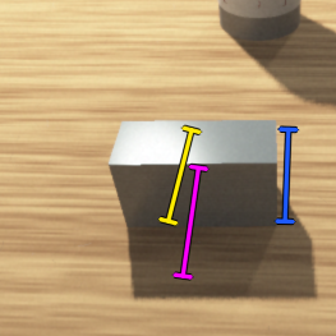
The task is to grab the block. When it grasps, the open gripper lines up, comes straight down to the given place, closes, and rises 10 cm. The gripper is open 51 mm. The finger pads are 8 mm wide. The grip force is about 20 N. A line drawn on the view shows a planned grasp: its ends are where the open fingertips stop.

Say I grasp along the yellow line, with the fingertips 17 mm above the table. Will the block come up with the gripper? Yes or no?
Yes
